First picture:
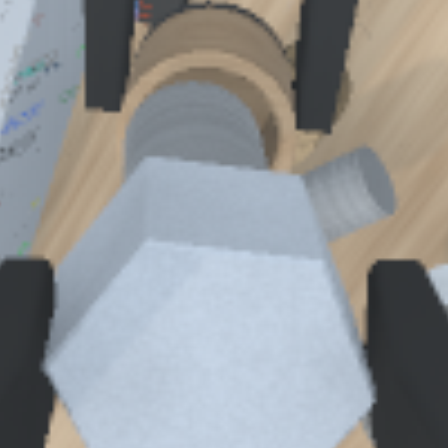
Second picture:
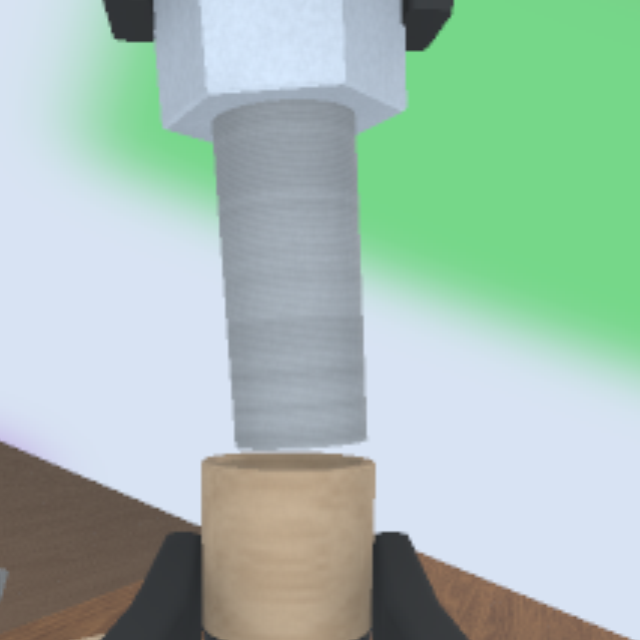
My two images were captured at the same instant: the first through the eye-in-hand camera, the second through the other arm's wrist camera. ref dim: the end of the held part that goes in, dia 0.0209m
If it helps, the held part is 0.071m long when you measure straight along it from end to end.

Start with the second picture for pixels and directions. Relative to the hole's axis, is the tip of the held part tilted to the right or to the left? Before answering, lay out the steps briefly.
Tip at (301, 443)
50 mm back along its center line: (282, 95)
If it were straight, that would be at (305, 93)
The difference has a component of 23.1 px to the left
At about 6.91 px/mm, that's 23.1 / 6.91 = 3.3 mm
Its rear end leans asin(3.3 / 50) = 4° that way, so its tip points to the right
So: right
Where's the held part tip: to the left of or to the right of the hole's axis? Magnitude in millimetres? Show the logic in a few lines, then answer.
Tip at (301, 443), hole at (288, 460)
Gap along the axis ≈ 2.7 mm
Pushed straight in, it lands at (301, 460)
Its miss has a component of 12.7 px to the right
Scale that way ≈ 6.27 px/mm
Offset = 12.7 / 6.27 = 2.0 mm
So: 2.0 mm right
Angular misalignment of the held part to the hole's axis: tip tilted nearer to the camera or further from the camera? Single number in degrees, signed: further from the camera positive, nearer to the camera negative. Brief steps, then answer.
Tip at (301, 443)
50 mm back along its center line: (282, 95)
If it were straight, that would be at (305, 93)
The difference has a component of 0.7 px further from the camera
At about 2.04 px/mm, that's 0.7 / 2.04 = 0.3 mm
Its rear end leans asin(0.3 / 50) = 0° that way
So: 0
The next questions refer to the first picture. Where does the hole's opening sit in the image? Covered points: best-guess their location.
(206, 141)
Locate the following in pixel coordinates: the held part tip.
(192, 148)
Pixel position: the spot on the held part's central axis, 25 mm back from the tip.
(198, 213)
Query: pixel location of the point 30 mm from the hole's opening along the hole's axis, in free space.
(200, 216)
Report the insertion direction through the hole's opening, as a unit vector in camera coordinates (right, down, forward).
[0.01, -0.48, 0.88]
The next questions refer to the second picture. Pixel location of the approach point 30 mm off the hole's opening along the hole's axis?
(289, 260)
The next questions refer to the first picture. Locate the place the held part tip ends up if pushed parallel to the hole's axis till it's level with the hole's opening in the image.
(193, 142)
